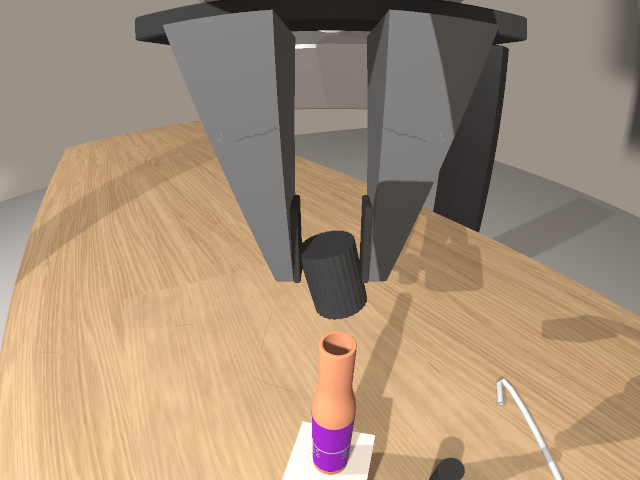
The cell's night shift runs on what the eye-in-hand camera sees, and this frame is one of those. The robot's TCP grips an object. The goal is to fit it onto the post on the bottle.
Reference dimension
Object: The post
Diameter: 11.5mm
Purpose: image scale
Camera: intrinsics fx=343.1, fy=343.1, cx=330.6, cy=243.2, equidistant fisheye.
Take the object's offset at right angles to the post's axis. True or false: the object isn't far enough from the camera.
False
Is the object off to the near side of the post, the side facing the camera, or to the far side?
far
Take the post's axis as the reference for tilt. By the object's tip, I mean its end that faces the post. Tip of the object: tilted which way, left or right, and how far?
14° to the right
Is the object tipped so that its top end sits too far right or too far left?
left
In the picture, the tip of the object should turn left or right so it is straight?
left
